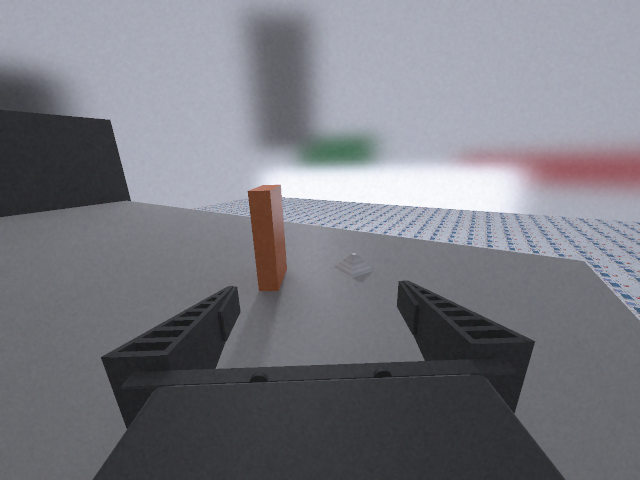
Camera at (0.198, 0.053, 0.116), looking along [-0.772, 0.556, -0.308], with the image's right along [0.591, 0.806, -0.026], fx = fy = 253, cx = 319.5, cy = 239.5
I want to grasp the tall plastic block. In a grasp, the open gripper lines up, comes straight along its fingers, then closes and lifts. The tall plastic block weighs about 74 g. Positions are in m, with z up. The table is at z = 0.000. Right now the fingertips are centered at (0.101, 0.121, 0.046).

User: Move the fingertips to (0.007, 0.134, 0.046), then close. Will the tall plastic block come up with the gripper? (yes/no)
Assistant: no

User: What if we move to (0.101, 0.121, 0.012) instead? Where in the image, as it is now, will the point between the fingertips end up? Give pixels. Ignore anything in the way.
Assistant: (320, 348)

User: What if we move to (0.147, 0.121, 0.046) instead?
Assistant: (387, 344)
